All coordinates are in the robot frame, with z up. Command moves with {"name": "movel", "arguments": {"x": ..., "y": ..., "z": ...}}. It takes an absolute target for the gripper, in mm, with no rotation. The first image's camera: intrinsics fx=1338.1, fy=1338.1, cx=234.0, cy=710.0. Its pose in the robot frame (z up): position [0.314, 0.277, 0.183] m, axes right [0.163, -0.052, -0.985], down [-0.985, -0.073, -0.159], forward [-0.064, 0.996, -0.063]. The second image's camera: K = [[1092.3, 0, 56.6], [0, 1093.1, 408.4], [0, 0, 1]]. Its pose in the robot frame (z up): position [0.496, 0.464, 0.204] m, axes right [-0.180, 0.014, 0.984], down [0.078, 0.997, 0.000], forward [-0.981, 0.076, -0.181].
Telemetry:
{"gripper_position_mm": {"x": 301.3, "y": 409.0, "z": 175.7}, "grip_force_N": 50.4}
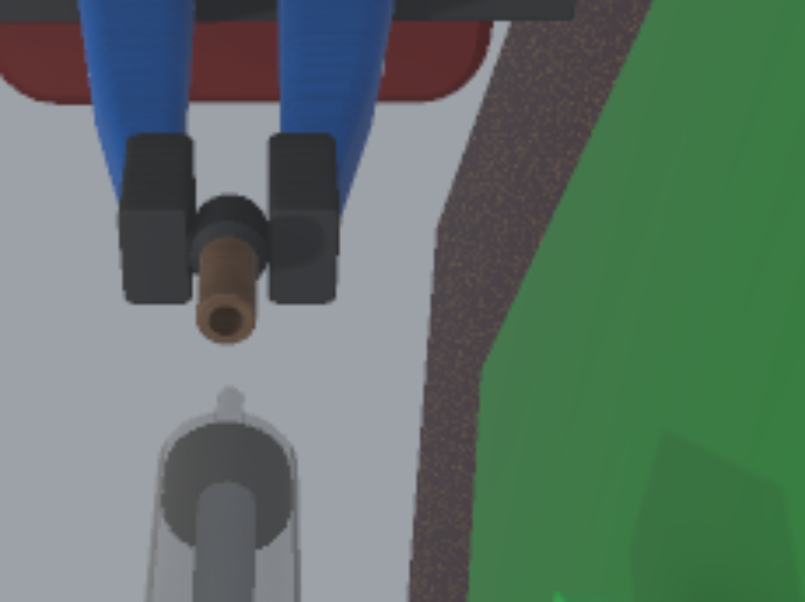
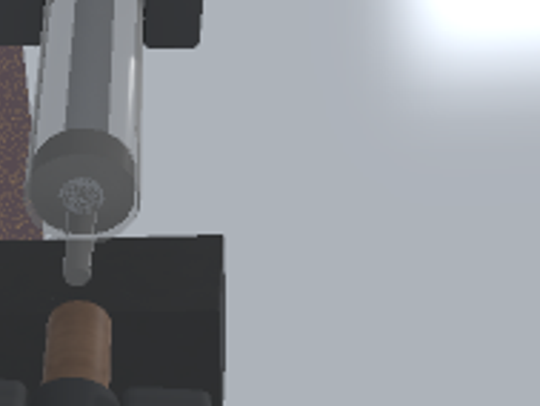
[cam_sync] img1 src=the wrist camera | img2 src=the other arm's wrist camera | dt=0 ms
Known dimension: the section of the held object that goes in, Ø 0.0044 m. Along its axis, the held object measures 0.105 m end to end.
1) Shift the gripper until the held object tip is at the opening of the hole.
{"name": "movel", "arguments": {"x": 312.5, "y": 415.4, "z": 177.8}}
